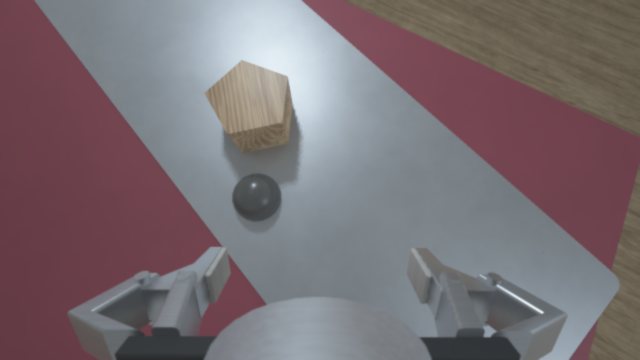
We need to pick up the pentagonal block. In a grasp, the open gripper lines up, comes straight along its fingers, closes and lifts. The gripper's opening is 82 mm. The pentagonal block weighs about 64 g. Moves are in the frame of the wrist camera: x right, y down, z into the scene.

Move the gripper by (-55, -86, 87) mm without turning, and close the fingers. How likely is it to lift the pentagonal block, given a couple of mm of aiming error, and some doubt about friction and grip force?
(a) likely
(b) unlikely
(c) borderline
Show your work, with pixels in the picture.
Open fingertips: (201, 119) and (301, 120)
Their height above the table: 22 mm
Way in: clear.
The fingers overlap it by 23 mm from their tips.
Width at the pads: 56 mm
Once gripped, the pads press on it about 20° from head-on.
Weight: about 64 g
Center of mass: (254, 109)
The pads can hold that.
Answer: a
